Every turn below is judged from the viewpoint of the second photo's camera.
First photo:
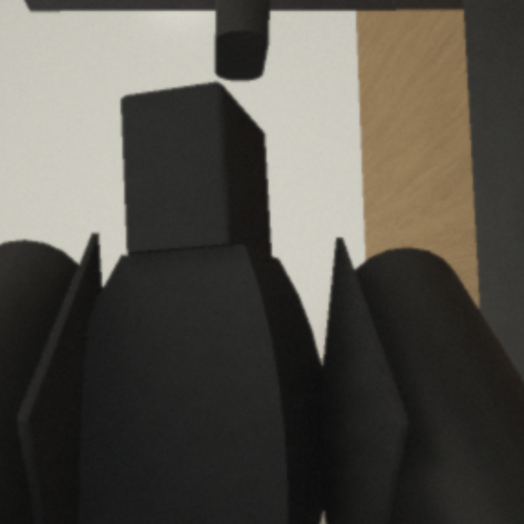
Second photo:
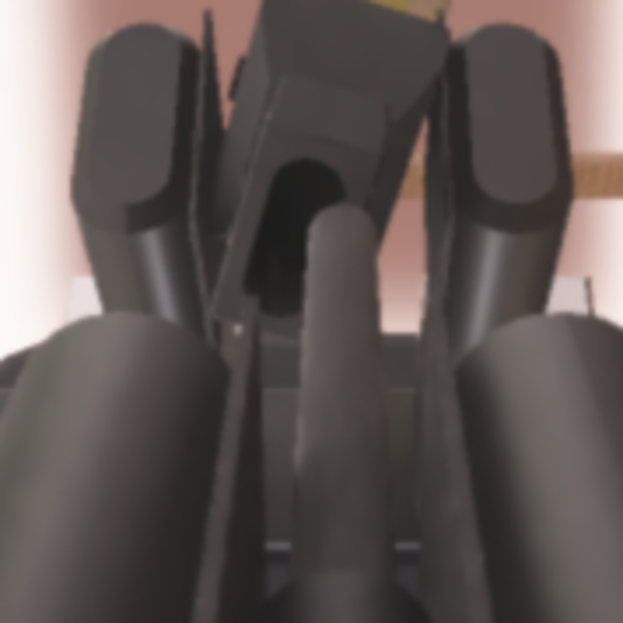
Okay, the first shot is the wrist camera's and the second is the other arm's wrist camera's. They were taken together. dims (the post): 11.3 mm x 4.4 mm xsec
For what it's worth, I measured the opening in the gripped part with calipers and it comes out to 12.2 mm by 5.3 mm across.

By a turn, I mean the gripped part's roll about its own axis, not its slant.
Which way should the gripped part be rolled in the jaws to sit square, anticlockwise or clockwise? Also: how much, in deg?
anticlockwise, 17°
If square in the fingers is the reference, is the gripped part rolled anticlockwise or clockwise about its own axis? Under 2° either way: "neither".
clockwise
